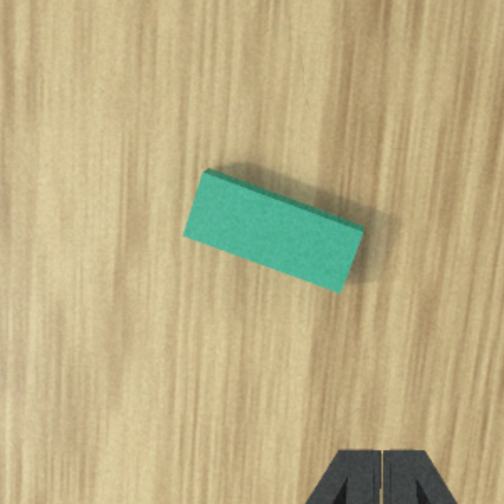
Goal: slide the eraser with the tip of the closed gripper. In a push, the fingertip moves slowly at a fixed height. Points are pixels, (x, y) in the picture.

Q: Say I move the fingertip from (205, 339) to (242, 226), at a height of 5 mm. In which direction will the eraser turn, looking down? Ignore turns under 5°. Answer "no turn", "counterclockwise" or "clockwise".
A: clockwise
